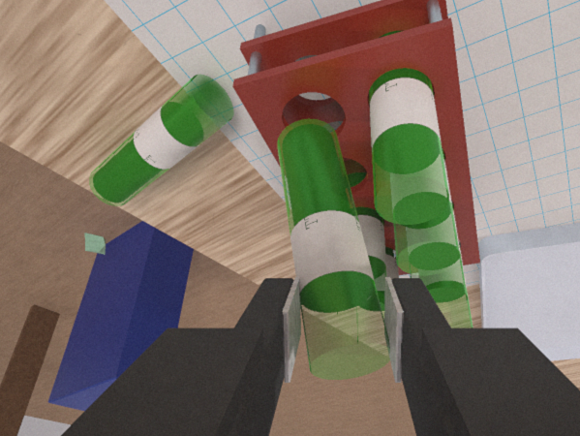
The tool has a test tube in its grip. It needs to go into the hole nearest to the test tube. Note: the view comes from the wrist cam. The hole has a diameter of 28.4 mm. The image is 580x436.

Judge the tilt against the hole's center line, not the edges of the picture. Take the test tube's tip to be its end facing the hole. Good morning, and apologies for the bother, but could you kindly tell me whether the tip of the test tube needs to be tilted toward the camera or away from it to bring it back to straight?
Toward
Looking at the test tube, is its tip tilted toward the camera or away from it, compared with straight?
away
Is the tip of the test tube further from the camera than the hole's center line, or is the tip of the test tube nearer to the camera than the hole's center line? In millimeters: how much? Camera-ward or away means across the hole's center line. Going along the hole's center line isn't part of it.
4 mm further
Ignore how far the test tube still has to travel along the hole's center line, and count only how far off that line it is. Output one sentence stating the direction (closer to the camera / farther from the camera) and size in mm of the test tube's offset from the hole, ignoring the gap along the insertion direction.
The test tube is 4 mm farther from the camera.
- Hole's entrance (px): (313, 119)
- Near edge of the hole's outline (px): (315, 92)
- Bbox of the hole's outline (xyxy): [281, 92, 345, 142]
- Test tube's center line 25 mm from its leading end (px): (315, 183)
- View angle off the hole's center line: 41 degrees
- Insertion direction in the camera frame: [0.00, -0.84, 0.54]
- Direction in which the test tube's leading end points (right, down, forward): [-0.17, -0.81, 0.56]
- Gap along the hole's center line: 11 mm
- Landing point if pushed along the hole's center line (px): (308, 125)
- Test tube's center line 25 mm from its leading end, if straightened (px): (305, 185)
